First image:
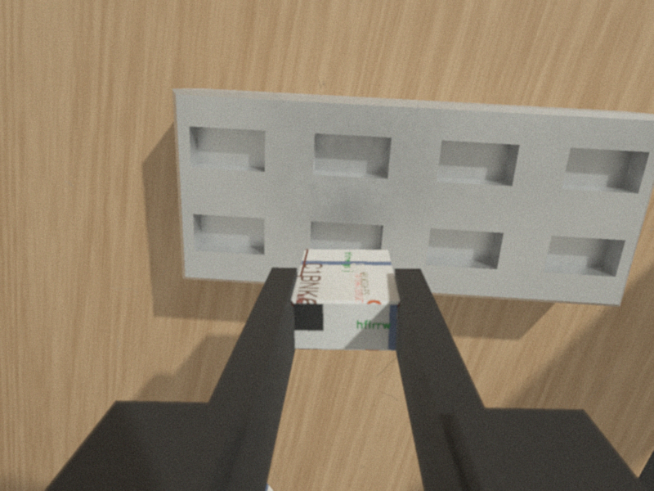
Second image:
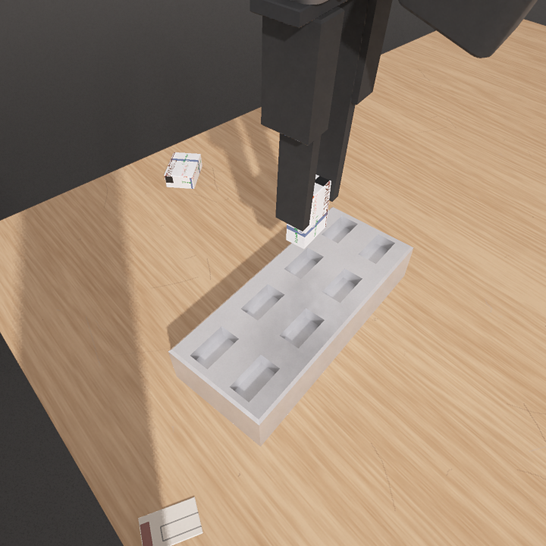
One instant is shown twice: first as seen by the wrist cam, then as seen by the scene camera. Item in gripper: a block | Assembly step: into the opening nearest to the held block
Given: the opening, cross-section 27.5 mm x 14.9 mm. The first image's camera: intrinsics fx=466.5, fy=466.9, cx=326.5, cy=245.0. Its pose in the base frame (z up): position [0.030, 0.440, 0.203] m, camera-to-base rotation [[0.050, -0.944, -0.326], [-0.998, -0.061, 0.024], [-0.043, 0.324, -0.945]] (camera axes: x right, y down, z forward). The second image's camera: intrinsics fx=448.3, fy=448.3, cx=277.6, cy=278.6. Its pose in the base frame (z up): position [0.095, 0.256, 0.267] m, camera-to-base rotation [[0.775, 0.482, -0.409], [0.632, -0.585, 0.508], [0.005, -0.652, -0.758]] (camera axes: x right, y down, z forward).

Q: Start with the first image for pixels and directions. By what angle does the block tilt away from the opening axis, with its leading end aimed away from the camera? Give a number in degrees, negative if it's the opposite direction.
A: 0
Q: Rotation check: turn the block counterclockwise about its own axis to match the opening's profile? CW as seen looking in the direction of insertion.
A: no
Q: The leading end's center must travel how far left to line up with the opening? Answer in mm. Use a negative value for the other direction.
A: 0.2
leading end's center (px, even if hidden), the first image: [346, 269]
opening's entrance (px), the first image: [345, 241]
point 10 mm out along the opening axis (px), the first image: [345, 250]
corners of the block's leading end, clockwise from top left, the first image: [307, 250], [385, 251], [384, 287], [308, 286]
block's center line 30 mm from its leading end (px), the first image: [345, 311]
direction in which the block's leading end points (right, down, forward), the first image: [0.05, -0.33, 0.94]
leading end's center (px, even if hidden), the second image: [306, 233]
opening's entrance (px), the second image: [304, 262]
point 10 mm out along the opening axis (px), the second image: [304, 253]
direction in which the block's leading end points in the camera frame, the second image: [0.00, 0.66, 0.75]
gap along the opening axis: 28.6 mm
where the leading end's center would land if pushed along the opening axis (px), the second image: [304, 263]
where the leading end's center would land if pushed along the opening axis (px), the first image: [346, 241]
